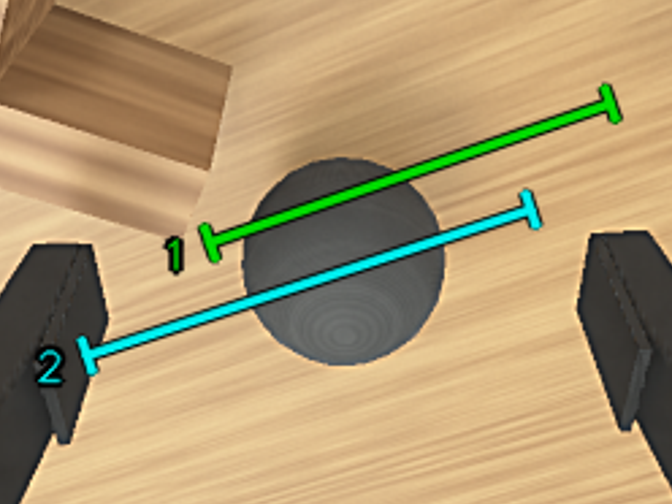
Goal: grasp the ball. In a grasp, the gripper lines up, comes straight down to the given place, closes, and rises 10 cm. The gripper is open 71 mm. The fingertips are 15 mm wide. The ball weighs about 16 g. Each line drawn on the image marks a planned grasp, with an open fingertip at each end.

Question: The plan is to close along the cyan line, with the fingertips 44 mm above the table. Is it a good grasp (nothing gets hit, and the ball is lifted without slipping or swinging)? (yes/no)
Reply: no
